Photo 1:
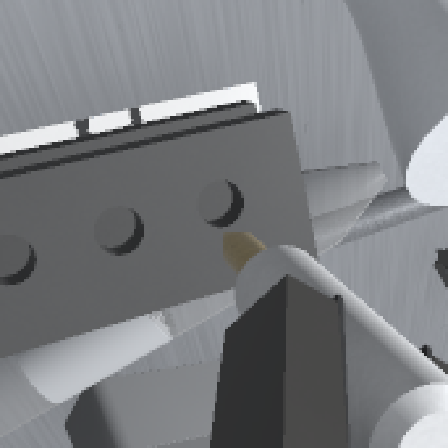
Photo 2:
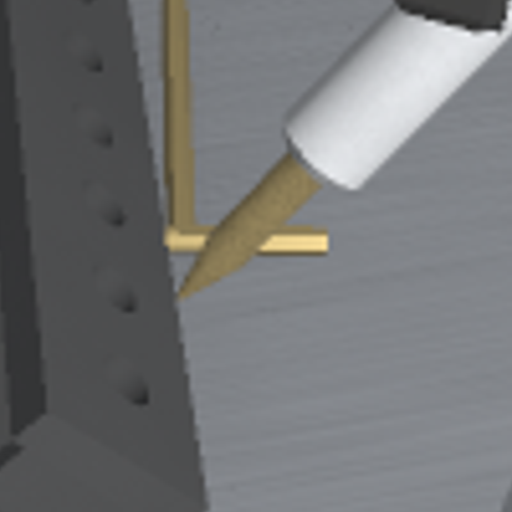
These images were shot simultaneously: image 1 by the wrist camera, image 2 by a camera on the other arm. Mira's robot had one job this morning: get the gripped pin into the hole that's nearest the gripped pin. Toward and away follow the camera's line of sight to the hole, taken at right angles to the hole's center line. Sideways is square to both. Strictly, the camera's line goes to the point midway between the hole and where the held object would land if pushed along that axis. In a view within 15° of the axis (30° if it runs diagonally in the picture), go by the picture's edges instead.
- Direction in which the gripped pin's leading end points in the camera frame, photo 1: [-0.44, -0.34, 0.83]
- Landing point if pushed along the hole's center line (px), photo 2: (112, 352)
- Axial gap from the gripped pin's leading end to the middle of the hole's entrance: 12 mm
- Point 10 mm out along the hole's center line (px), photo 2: (183, 332)
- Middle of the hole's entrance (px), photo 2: (126, 379)

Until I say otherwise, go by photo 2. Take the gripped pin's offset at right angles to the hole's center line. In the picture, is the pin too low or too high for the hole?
It's too high in the picture.
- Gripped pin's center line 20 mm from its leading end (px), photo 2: (286, 187)
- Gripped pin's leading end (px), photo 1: (225, 234)

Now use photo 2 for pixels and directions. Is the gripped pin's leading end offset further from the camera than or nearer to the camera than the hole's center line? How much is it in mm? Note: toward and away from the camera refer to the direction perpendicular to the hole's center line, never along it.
2 mm further

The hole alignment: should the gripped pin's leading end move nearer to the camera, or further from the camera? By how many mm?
2 mm nearer
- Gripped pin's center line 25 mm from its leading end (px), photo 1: (275, 286)

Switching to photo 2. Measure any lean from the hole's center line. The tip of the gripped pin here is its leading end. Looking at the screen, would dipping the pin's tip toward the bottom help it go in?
No

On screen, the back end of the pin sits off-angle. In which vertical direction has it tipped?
Up
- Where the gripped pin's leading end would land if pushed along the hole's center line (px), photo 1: (203, 220)
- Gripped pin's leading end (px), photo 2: (179, 297)
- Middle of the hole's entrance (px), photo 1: (220, 203)
